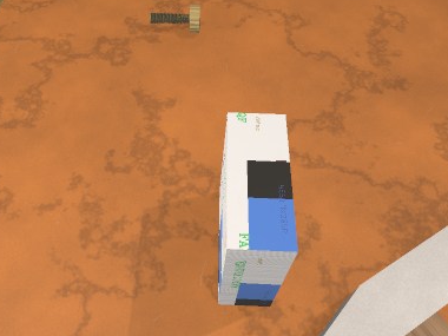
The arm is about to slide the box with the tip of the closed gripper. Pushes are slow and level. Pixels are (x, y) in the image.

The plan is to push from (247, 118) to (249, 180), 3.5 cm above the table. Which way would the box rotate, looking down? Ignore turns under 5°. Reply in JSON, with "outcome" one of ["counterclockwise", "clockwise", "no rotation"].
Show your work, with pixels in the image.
In the image, it goes mostly down.
The center of mass is at (249, 214).
The push's line passes through the center of mass.
Pushing down, through the center of mass, slides it with almost no turn.
Answer: {"outcome": "no rotation"}
